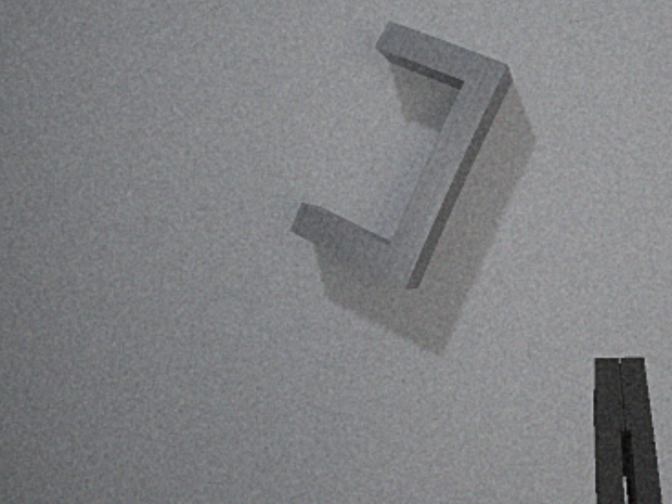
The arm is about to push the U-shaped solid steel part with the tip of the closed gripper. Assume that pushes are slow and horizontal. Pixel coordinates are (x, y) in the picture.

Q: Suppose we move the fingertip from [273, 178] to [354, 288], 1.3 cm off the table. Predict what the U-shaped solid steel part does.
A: It slides, and turns counterclockwise by about 25° (seen from above).
